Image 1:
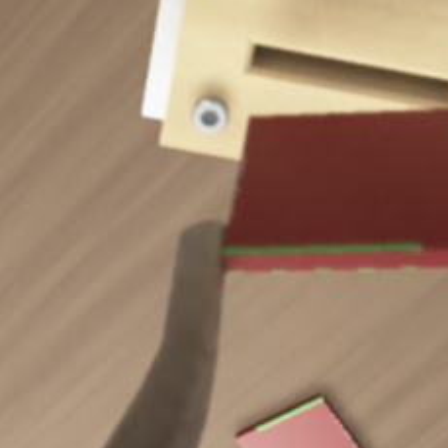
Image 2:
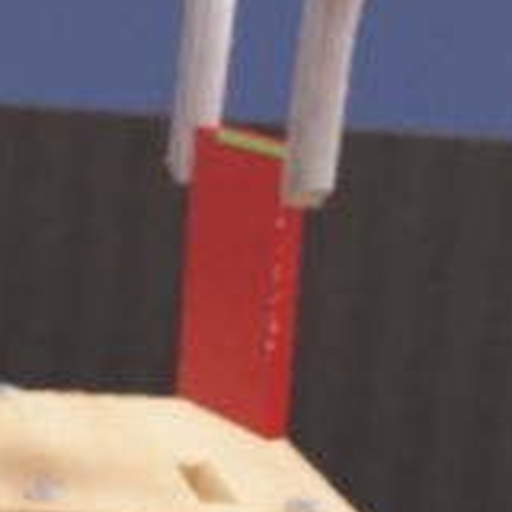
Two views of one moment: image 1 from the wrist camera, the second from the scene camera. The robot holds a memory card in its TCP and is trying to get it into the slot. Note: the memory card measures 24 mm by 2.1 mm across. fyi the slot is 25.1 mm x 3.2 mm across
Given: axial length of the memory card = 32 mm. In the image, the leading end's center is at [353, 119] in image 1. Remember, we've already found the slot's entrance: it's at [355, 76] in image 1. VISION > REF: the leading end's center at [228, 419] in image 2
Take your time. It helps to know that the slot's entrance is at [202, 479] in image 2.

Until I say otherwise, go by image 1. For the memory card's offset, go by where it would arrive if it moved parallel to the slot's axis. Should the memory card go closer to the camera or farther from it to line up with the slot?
Closer
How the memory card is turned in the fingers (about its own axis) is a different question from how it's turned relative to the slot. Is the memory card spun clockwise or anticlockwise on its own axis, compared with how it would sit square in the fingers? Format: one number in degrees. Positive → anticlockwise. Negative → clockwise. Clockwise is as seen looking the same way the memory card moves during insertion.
-1
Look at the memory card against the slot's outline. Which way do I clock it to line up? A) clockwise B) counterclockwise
A
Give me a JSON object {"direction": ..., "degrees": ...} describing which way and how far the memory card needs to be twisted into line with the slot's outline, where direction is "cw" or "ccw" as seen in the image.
{"direction": "cw", "degrees": 15}
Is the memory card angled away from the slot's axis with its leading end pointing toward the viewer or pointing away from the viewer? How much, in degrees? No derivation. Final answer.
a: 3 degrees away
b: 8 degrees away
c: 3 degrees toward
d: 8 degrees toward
a
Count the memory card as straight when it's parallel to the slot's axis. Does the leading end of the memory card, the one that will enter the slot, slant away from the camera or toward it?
away
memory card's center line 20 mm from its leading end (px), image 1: [355, 199]
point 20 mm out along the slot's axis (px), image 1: [361, 154]
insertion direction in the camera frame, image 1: [0.06, -0.38, 0.92]
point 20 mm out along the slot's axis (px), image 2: [220, 305]
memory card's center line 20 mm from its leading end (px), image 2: [241, 244]
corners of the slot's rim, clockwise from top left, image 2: [171, 456], [199, 458], [235, 503], [204, 502]
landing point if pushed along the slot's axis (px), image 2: [222, 480]
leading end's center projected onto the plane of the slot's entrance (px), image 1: [352, 93]
